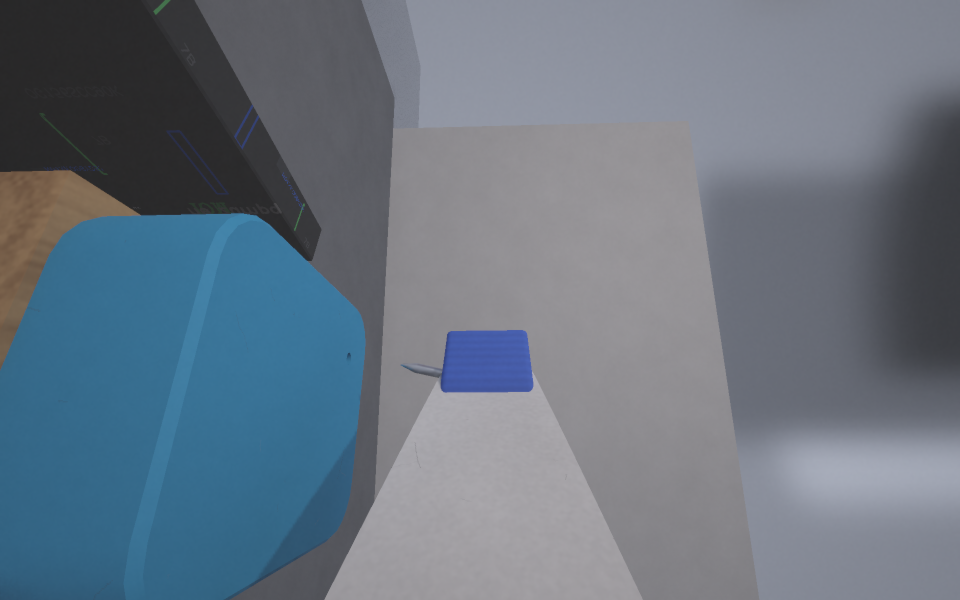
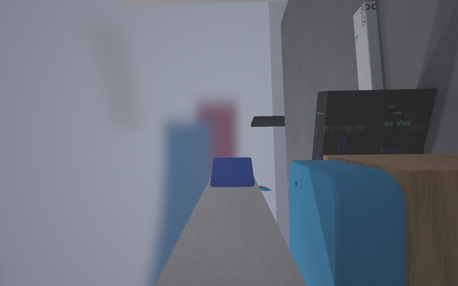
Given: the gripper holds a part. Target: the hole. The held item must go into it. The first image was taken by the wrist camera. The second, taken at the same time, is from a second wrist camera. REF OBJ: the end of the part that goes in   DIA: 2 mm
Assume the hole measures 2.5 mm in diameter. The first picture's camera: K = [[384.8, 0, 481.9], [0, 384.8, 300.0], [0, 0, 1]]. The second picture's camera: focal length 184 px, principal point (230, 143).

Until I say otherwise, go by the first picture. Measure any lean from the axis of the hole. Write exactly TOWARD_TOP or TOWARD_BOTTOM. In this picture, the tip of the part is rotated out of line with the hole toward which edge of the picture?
TOWARD_TOP
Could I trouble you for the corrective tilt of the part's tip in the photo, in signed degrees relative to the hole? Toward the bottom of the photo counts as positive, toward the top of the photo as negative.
+13°
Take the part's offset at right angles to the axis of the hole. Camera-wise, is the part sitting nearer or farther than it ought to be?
nearer
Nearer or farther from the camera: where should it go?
farther
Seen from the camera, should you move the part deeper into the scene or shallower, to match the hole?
Deeper
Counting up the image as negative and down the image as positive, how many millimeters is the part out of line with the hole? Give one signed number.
+1 mm
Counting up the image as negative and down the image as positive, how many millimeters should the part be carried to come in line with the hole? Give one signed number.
-1 mm
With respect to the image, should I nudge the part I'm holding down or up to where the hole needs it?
up
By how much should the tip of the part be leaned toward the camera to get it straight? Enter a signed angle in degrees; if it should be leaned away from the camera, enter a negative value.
-12°
